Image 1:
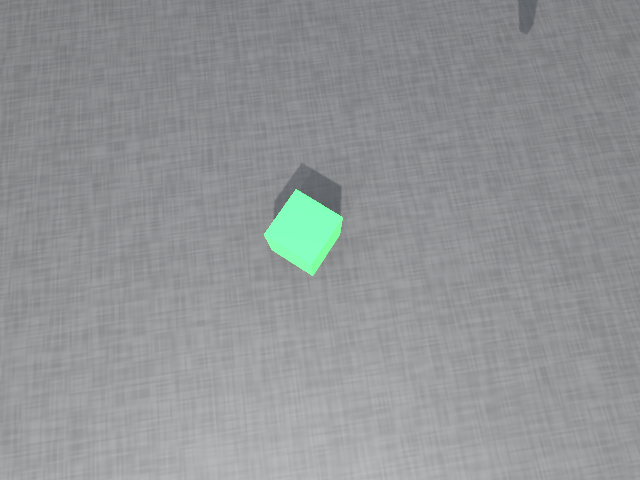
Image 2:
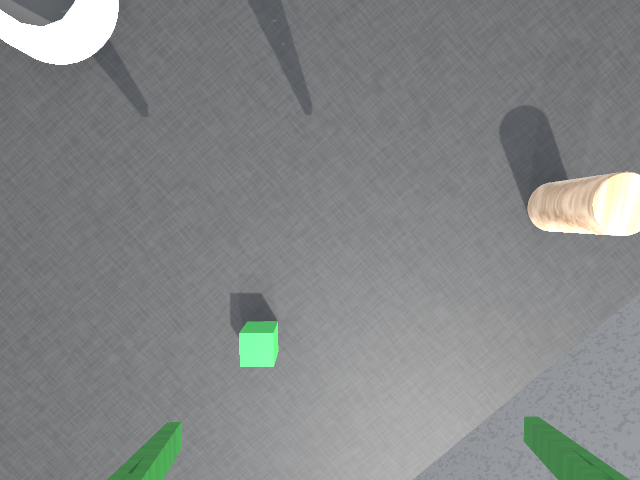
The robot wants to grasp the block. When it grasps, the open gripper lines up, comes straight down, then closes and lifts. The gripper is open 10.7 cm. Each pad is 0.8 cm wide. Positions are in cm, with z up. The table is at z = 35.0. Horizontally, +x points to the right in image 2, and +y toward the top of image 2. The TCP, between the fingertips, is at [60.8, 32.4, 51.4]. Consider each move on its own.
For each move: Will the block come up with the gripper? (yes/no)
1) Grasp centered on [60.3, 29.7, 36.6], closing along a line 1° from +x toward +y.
no
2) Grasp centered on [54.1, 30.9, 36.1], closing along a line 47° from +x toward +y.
no
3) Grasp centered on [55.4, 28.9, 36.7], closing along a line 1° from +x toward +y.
yes
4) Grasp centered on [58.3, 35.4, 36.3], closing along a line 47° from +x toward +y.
no
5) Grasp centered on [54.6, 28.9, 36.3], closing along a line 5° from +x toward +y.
yes
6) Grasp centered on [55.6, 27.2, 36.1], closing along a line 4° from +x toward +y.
no
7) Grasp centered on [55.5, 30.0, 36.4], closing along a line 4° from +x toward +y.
yes
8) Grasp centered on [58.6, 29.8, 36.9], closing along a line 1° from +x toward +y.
yes
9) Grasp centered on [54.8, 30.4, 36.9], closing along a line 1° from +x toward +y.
yes
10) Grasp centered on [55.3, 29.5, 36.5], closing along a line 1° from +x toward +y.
yes
